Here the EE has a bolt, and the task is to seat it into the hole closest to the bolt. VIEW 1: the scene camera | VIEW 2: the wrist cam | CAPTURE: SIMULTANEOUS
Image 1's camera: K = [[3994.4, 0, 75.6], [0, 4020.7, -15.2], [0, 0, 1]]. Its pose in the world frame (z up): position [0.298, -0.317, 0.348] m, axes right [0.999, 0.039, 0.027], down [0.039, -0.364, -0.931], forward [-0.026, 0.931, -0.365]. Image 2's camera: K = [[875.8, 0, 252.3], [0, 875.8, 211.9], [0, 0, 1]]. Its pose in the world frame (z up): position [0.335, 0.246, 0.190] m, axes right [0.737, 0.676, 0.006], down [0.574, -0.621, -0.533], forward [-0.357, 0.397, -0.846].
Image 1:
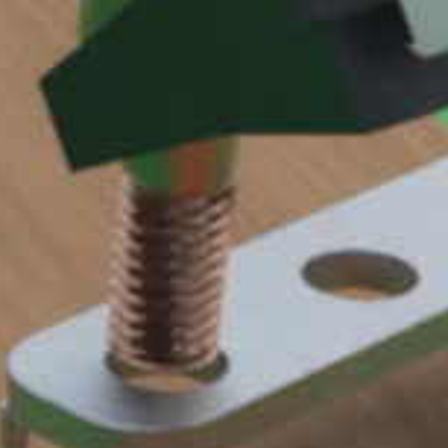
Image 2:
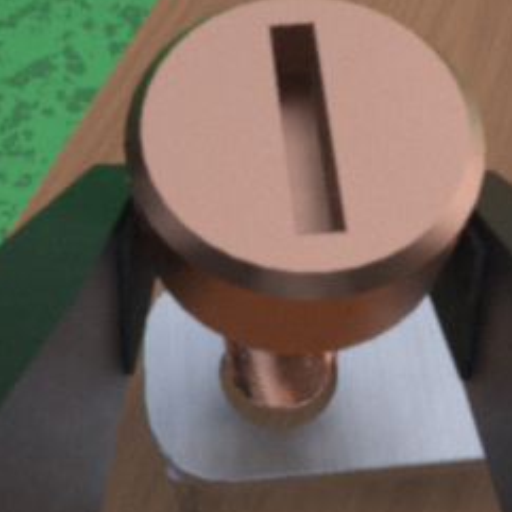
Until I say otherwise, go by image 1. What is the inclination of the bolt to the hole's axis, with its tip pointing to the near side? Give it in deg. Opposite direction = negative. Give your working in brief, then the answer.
Tip at [161, 347]
30 mm back along its center line: [177, 190]
If it were straight, that would be at [168, 185]
The difference has a component of 4.0 px to the near side
At about 2.47 px/mm, that's 4.0 / 2.47 = 1.6 mm
Its upper end leans asin(1.6 / 30) = 3° that way, so its tip points to the far side
Answer: -3

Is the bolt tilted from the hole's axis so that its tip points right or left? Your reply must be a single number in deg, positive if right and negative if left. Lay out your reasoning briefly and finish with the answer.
Tip at [161, 347]
30 mm back along its center line: [177, 190]
If it were straight, that would be at [168, 185]
The difference has a component of 9.3 px right
At about 5.96 px/mm, that's 9.3 / 5.96 = 1.6 mm
Its upper end leans asin(1.6 / 30) = 3° that way, so its tip points left
Answer: -3
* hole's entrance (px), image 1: [167, 361]
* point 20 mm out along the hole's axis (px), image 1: [171, 254]
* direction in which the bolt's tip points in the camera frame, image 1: [-0.08, 0.91, 0.42]
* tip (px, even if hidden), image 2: [279, 358]
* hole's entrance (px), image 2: [278, 371]
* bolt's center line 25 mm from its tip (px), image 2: [285, 306]
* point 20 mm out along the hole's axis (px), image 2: [282, 324]
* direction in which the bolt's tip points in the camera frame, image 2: [-0.01, 0.47, 0.88]
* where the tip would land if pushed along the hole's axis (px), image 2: [279, 362]
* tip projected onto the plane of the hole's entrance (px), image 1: [161, 358]

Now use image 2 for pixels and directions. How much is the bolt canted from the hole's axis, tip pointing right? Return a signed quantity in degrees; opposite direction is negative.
0
